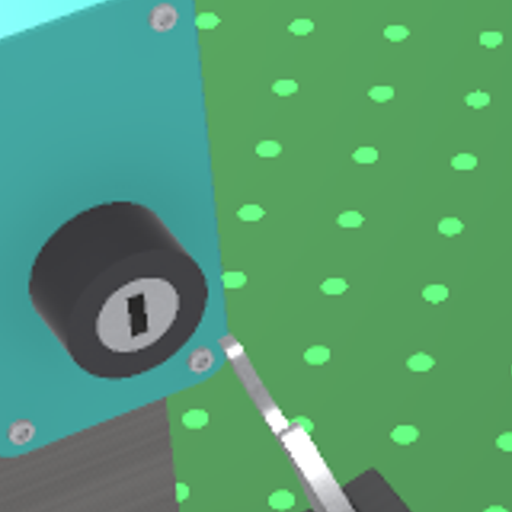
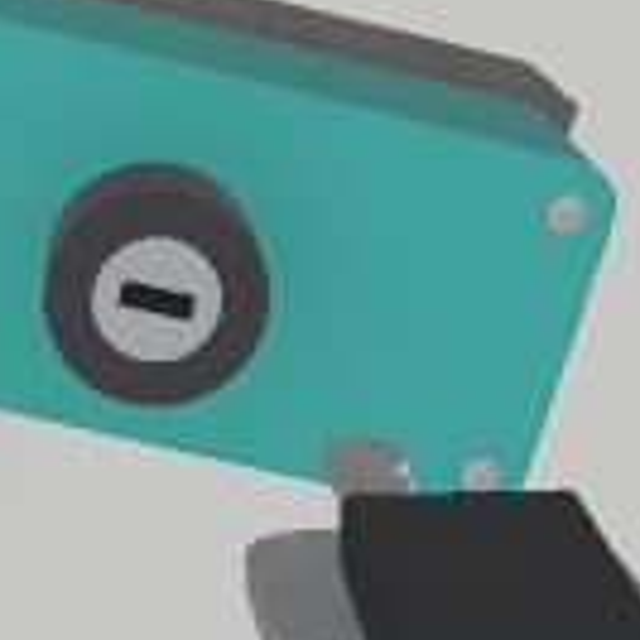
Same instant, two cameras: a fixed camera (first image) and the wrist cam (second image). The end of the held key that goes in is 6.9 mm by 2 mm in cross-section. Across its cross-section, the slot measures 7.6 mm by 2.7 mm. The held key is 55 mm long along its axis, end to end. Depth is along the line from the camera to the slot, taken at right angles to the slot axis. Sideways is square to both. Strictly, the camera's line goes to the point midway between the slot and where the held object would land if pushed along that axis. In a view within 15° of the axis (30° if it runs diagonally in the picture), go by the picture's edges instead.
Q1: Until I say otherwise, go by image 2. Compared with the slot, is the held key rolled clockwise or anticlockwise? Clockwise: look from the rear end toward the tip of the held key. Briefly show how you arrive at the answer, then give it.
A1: Across its tip, its midline runs from (343, 446) to (367, 446)
Matched to the slot, that would run from (344, 443) to (366, 449)
So it's rolled about 15° anticlockwise
Answer: Anticlockwise
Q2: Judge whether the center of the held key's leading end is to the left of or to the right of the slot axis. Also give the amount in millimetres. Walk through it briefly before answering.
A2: Tip at (355, 446), slot at (156, 300)
Gap along the axis ≈ 29.2 mm
Pushed straight in, it lands at (319, 345)
Its miss has a component of 146.4 px to the right
Scale that way ≈ 10.04 px/mm
Offset = 146.4 / 10.04 = 14.6 mm
Answer: 14.6 mm right
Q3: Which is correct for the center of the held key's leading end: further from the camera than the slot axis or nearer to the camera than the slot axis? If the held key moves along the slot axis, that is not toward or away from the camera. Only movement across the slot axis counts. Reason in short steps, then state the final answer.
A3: Image 2: tip at (355, 446), slot at (156, 300)
Image 1: tip at (226, 341), slot at (137, 314)
Let g be the gap along the axis, d the offset away from image 2's camera, and s the offset to the right in image 2
s ≈ 14.6 mm
In image 2 it looks 15.0 mm out along the axis: 0.29 g + 0.95 d - 0.12 s = 15.0
In image 1 it looks 10.3 mm out along the axis: 0.72 g - 0.07 d - 0.69 s = 10.3
Solving: g = 29.1 mm, d = 8.7 mm
Answer: Further
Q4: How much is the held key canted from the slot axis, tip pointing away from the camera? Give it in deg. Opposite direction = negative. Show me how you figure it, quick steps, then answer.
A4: If it were straight, the held key would be seen about 22° from end-on
It's seen about 17° from end-on
Its rear end leans 22 - 17 = 5° nearer to the camera, so its tip points further from the camera
Answer: +5
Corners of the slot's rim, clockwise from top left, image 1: (126, 298), (143, 291), (148, 331), (131, 337)
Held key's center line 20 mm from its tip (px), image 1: (282, 431)
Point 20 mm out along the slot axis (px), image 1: (201, 395)
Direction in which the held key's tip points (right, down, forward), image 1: [-0.43, -0.64, 0.64]
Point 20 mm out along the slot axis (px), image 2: (165, 362)
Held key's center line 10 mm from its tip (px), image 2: (373, 477)
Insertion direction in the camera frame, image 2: [0.00, -0.36, 0.93]
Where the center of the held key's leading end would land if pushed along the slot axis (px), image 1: (131, 223)
